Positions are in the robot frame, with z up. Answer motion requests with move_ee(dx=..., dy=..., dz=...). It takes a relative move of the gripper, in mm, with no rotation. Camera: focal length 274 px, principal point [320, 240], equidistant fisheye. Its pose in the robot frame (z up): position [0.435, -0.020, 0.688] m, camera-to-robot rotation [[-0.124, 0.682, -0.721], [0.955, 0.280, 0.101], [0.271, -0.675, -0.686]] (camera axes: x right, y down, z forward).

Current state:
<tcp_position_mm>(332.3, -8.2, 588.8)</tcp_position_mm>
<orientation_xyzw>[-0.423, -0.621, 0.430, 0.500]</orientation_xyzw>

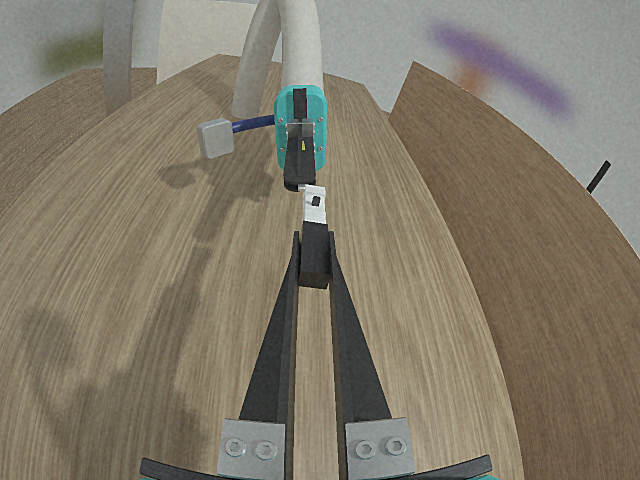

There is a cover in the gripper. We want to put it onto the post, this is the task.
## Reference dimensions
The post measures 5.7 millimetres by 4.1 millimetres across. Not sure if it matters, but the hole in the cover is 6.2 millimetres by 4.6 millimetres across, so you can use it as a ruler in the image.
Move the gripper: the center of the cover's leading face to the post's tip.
move_ee(dx=-5.3, dy=-8.0, dz=-3.9)
